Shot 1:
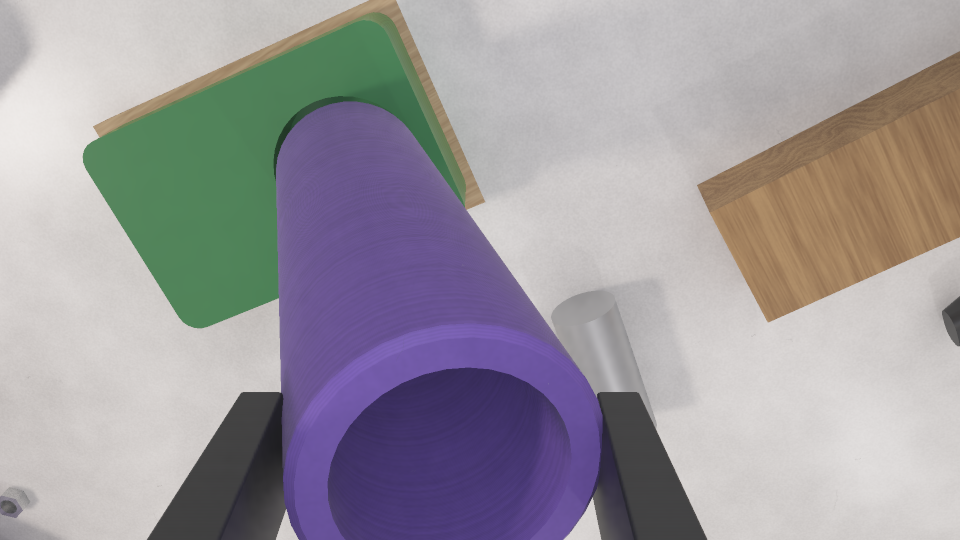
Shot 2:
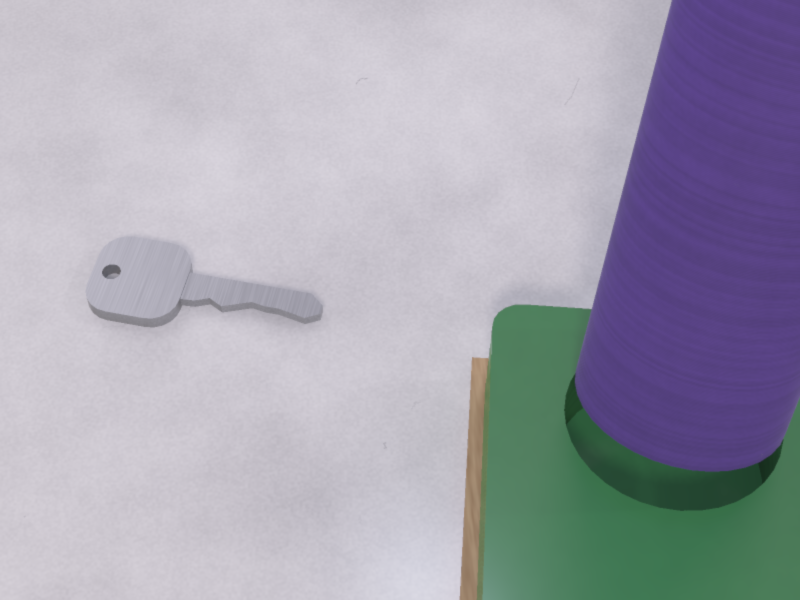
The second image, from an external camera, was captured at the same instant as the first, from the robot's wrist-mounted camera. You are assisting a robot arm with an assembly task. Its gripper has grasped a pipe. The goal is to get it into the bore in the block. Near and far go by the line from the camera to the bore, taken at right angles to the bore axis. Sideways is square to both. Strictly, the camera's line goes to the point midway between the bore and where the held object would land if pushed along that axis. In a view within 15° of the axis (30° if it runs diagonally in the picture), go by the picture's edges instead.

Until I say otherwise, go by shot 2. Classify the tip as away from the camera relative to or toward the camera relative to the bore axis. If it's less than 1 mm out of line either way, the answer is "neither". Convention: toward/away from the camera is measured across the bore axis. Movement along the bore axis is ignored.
away

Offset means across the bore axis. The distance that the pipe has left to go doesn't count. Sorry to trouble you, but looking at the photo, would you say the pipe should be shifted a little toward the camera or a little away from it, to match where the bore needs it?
toward

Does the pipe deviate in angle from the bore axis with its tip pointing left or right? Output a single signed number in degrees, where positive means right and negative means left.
-1

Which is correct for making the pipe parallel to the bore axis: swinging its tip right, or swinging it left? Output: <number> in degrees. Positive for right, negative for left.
1

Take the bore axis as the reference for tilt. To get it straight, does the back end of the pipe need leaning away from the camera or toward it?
Toward the camera

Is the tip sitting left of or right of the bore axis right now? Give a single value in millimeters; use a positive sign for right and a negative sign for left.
0.2
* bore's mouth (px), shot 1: (347, 170)
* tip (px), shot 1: (351, 175)
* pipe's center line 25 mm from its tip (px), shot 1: (360, 203)
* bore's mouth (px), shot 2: (673, 417)
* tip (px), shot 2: (680, 396)
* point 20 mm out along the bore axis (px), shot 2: (693, 349)
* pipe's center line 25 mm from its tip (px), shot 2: (716, 286)
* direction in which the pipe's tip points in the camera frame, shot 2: [-0.12, 0.79, 0.60]
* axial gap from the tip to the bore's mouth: 4.6 mm
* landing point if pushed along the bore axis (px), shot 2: (676, 411)
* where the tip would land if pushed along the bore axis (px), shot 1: (354, 170)
